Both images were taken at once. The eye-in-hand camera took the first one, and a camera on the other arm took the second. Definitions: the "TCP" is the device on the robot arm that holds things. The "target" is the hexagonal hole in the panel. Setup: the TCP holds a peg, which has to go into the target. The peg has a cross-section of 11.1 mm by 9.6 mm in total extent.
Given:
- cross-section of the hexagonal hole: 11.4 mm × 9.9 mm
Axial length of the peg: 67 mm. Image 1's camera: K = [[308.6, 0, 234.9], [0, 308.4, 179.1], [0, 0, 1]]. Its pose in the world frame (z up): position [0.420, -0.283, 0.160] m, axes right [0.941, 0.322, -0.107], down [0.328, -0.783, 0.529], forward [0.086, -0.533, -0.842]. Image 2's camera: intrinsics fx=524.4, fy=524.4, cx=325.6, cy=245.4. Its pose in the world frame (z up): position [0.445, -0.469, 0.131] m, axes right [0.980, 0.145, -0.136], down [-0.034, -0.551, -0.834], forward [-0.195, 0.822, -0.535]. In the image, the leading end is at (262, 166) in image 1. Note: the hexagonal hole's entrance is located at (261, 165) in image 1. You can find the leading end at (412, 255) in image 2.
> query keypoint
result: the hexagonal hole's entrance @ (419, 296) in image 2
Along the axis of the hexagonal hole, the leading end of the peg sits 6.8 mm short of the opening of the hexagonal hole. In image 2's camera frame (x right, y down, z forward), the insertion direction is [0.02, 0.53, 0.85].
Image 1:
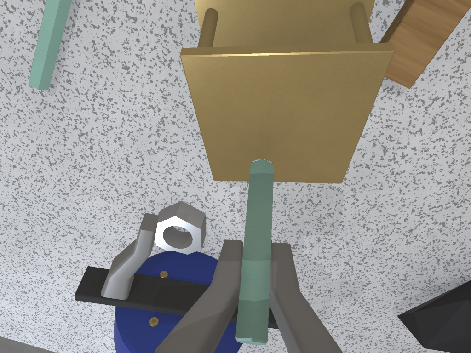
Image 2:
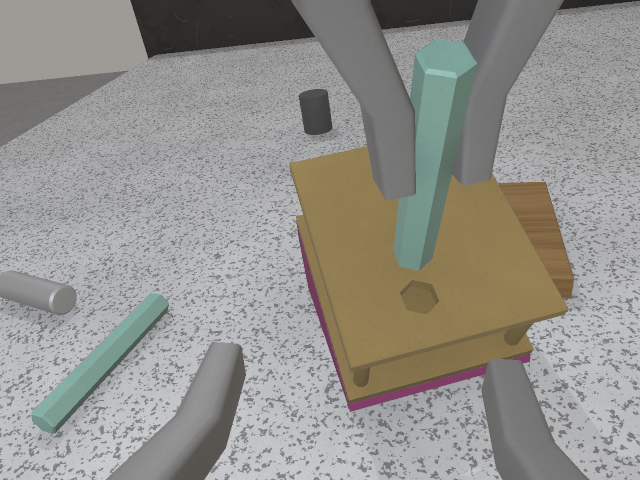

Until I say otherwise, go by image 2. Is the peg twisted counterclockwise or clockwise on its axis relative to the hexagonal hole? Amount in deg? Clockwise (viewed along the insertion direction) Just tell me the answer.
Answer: clockwise, 2°

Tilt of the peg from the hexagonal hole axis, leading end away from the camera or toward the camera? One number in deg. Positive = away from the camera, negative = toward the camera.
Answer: -1

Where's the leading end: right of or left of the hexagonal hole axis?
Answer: left

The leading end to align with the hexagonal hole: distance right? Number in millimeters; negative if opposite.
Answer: 4.7

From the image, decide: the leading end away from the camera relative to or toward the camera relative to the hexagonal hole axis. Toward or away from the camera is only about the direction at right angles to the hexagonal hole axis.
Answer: away

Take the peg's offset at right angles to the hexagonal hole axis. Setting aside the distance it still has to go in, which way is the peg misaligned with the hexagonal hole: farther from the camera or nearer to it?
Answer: Farther

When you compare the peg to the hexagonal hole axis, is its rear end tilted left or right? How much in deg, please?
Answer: left, 2°
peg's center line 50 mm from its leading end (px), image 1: (254, 286)
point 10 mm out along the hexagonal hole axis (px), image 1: (260, 184)
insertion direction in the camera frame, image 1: [0.08, -0.85, 0.52]
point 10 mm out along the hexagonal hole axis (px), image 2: (424, 280)
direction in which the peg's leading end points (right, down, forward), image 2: [0.05, 0.55, 0.84]
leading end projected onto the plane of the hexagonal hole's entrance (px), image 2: (409, 267)
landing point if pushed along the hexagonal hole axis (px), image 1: (262, 153)

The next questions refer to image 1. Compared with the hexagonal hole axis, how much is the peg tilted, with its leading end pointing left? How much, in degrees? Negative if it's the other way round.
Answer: -1
